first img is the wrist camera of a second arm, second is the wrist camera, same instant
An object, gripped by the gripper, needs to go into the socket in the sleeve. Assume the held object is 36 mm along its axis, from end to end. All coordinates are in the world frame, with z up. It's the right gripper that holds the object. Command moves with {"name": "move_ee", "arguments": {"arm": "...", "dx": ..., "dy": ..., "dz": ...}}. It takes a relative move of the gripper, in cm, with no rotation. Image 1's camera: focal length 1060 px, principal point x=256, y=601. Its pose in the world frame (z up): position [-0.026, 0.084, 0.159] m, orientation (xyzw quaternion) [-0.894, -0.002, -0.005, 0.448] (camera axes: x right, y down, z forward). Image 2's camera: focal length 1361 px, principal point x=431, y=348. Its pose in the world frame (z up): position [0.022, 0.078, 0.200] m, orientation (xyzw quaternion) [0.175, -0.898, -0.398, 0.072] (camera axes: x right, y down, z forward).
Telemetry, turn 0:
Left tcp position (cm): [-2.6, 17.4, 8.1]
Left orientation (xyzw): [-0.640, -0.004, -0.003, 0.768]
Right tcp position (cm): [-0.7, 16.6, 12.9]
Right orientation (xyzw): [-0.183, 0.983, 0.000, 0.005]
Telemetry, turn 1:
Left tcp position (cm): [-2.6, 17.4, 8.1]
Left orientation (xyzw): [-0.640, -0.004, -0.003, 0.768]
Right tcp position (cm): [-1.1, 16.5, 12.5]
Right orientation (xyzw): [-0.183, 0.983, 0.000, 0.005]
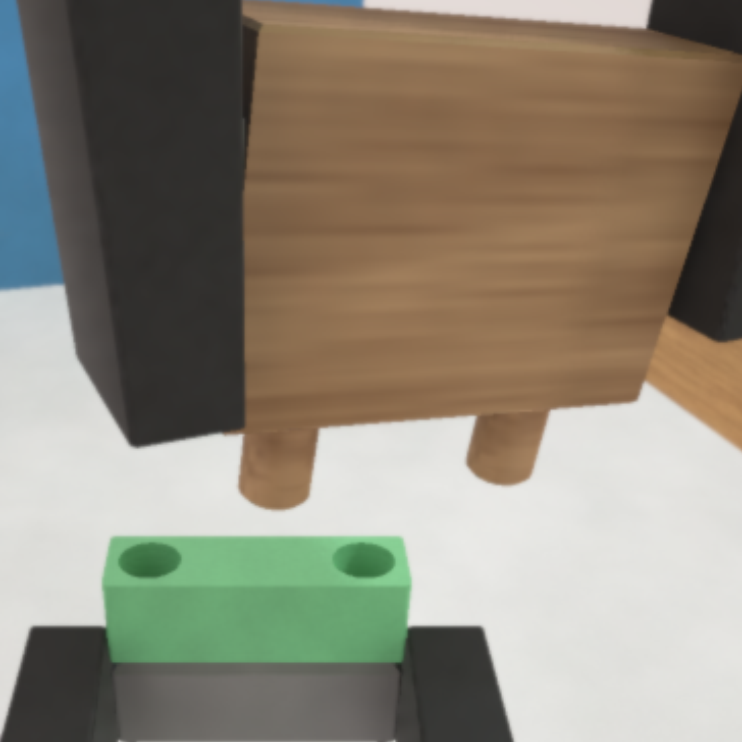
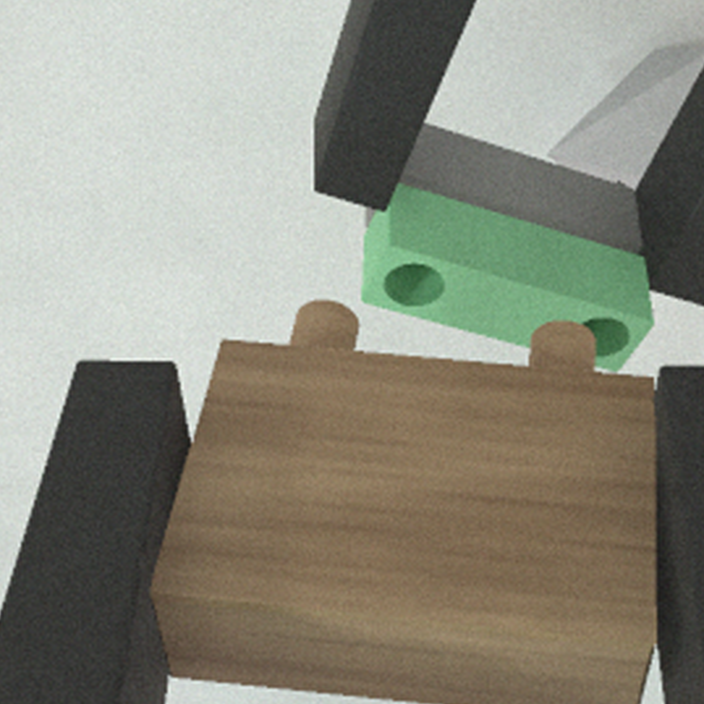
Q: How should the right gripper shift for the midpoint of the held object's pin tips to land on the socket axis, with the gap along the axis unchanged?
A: {"name": "move_ee", "arguments": {"arm": "right", "dx": -1.2, "dy": 1.0, "dz": 0.0}}

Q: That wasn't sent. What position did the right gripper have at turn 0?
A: [-0.7, 16.6, 12.9]
